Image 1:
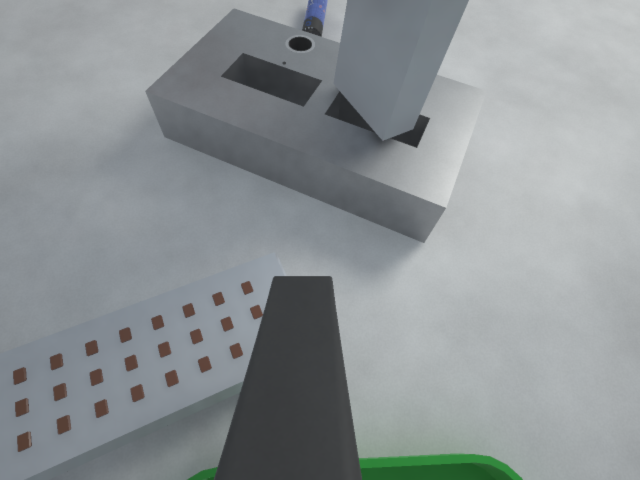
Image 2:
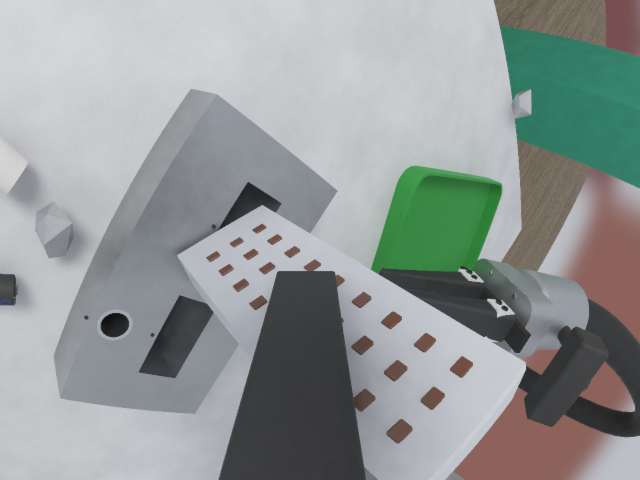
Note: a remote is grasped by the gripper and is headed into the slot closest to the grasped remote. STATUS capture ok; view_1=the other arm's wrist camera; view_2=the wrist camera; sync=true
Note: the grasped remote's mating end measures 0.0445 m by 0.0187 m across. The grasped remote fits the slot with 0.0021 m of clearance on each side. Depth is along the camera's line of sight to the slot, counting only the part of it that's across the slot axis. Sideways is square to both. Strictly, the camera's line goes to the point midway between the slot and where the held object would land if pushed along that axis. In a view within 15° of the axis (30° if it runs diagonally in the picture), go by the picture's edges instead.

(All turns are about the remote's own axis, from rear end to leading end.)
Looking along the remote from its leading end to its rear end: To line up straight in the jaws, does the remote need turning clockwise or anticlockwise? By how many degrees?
12 degrees anticlockwise
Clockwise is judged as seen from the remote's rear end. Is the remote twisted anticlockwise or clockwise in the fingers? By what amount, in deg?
12 degrees anticlockwise
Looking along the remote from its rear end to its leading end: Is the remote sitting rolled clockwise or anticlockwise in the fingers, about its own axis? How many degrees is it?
12 degrees anticlockwise
